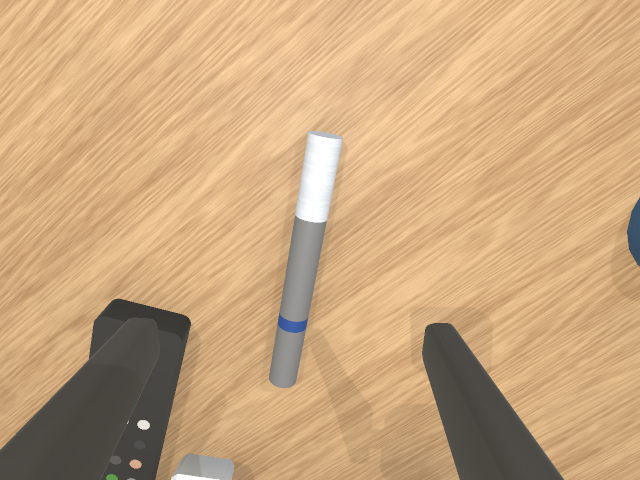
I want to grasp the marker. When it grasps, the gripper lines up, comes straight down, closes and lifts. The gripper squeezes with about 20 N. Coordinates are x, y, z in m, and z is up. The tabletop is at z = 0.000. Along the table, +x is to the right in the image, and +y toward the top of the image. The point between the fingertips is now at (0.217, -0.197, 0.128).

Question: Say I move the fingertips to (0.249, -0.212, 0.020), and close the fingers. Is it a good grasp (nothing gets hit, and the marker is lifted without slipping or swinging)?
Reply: No.

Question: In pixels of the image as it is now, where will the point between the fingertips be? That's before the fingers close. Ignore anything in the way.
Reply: (373, 231)

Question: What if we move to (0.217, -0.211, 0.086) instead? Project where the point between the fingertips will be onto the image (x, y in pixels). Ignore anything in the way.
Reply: (299, 301)

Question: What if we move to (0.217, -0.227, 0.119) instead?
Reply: (296, 412)

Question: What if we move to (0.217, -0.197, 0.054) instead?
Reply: (301, 227)

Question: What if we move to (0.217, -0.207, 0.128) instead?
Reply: (292, 372)
